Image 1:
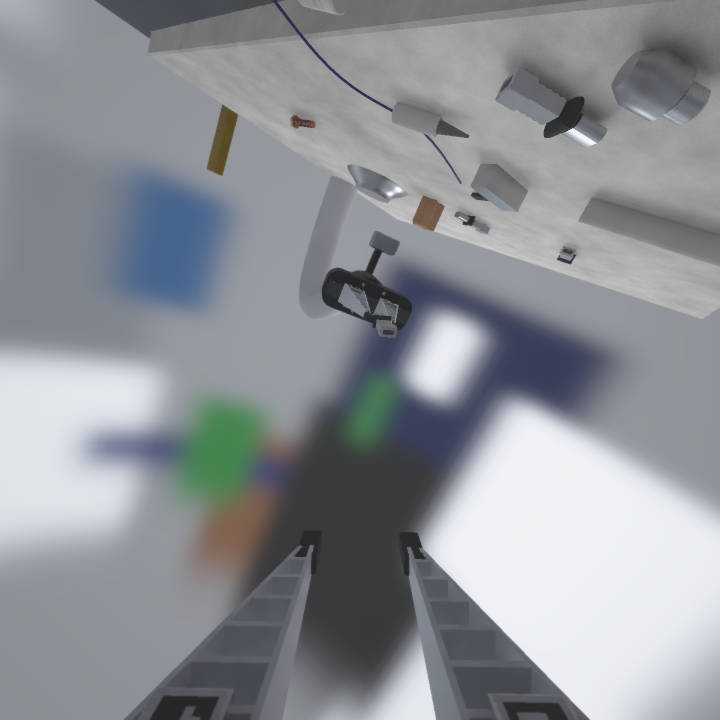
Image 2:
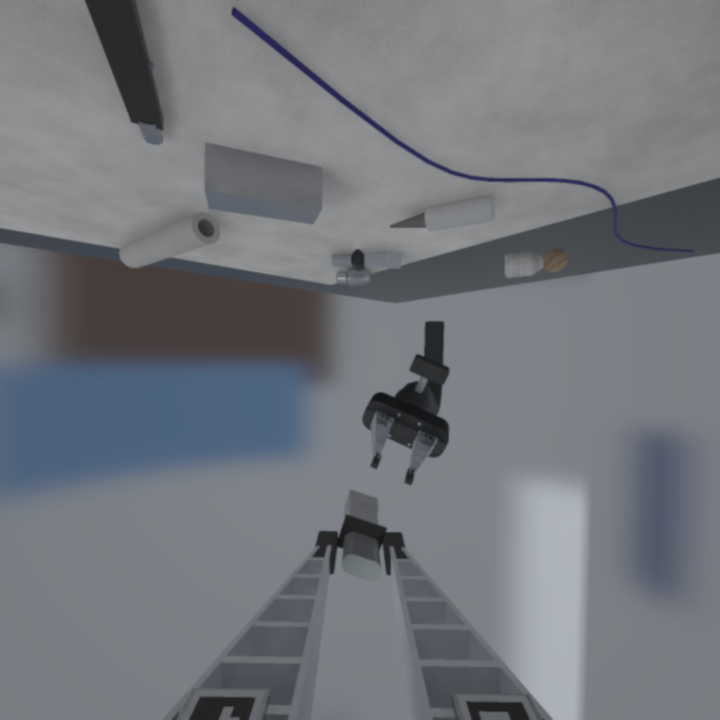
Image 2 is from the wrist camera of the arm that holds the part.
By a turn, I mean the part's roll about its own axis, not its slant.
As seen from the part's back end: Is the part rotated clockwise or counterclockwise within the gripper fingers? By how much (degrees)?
17.1 degrees clockwise
